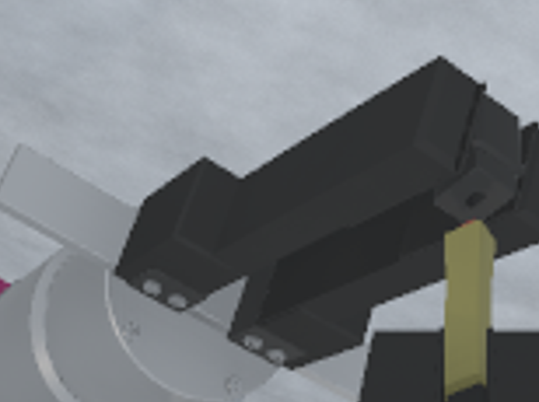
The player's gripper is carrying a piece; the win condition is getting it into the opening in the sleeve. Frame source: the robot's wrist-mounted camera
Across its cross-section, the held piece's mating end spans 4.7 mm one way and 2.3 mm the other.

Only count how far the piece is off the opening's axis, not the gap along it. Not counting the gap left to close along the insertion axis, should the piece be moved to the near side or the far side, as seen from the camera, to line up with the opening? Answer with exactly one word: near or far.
near
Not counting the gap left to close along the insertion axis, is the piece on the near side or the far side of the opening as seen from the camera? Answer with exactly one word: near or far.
far
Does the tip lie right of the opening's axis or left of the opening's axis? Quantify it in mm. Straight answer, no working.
Left, 0.9 mm
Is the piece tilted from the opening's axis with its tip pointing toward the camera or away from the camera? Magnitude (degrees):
Away, 10°
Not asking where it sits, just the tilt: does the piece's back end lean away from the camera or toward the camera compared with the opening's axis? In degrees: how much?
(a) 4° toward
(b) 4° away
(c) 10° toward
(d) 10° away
c
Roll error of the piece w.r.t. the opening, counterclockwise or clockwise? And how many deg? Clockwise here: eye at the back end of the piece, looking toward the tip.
Unclear from this view: probably between 51° clockwise and 4° clockwise. A closer look or another angle would help.
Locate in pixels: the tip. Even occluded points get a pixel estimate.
(470, 225)
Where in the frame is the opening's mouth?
(474, 199)
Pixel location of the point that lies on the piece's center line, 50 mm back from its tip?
(466, 393)
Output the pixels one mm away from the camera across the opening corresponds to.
3.7
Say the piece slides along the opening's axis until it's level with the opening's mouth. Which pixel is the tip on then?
(470, 215)
